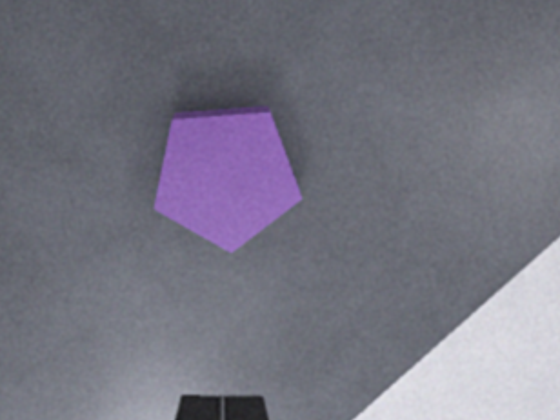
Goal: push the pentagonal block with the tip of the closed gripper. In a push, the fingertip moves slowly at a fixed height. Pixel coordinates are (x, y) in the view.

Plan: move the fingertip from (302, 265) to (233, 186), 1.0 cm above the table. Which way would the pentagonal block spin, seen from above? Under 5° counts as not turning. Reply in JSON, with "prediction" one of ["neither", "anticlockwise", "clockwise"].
{"prediction": "neither"}
